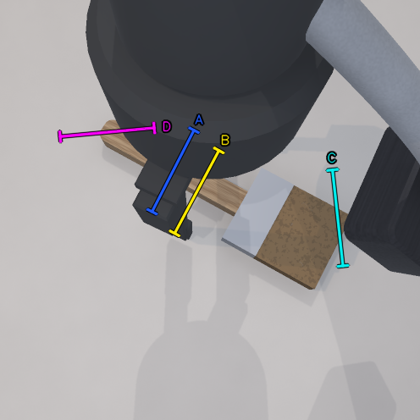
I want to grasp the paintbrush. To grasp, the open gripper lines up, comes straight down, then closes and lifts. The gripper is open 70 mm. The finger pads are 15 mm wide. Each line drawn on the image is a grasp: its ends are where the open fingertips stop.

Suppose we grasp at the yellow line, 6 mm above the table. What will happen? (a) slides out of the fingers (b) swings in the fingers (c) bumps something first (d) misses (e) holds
e
